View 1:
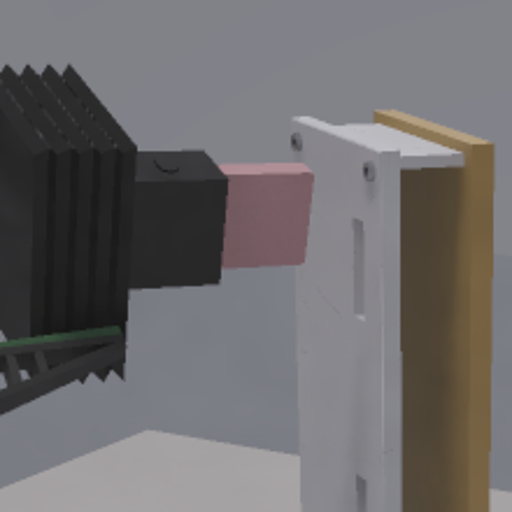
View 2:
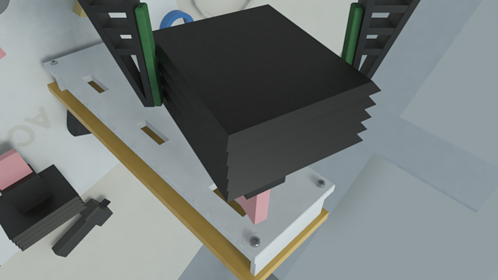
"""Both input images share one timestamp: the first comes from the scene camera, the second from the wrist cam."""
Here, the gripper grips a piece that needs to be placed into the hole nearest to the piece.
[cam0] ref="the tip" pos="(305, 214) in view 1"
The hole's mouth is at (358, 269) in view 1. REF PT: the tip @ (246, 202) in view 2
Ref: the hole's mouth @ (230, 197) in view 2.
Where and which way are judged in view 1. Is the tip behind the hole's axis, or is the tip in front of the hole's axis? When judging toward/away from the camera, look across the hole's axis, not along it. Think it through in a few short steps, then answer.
View 1: tip at (305, 214), hole at (358, 269)
View 2: tip at (246, 202), hole at (230, 197)
Let g be the gap along the axis, d the offset away from view 1's camera, and s the offset downward in view 1
s ≈ -14.1 mm
In view 1 it looks 11.6 mm out along the axis: 0.93 g + 0.37 d + 0.01 s = 11.6
In view 2 it looks 6.9 mm across the axis (right is positive): 0.57 d - 0.82 s = 6.9
Solving: g = 15.9 mm, d = -8.2 mm
=> In front

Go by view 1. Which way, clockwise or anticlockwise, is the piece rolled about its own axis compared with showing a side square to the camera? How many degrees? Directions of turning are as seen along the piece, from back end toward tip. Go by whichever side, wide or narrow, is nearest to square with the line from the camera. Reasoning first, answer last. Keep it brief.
Across its tip, its midline runs from (300, 257) to (309, 169)
Square to the camera, that would run from (308, 261) to (301, 165)
So it's rolled about 25° clockwise
=> Clockwise, 25°

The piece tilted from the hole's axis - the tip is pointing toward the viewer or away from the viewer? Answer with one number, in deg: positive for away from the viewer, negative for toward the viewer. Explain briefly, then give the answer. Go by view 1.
If it were straight, the piece would be seen about 69° from end-on
It's seen about 67° from end-on
Its back end leans 69 - 67 = 2° toward the viewer, so its tip points away from the viewer
=> +2

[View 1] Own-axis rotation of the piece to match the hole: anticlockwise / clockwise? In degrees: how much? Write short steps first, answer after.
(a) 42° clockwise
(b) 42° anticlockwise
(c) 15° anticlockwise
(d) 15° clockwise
Across its tip, its midline runs from (300, 257) to (309, 169)
Matched to the hole, that would run from (305, 260) to (305, 166)
So it's rolled about 15° clockwise
=> c

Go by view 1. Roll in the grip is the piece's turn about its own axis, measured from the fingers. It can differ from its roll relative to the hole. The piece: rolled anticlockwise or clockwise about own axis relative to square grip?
Anticlockwise
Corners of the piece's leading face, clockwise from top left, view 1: (305, 165), (314, 174), (304, 262), (296, 252)
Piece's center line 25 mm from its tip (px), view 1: (206, 217)
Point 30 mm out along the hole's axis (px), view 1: (244, 277)
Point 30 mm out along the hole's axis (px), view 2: (230, 154)
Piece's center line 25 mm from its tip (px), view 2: (247, 164)
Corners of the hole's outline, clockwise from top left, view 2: (208, 187), (218, 180), (252, 209), (242, 217)
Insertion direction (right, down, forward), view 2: [-0.04, 0.73, 0.68]
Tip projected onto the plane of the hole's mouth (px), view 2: (244, 223)
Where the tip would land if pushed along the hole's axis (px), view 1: (366, 210)

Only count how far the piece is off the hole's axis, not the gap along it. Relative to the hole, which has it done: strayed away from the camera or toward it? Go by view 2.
toward

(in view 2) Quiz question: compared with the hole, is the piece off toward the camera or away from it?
Toward it
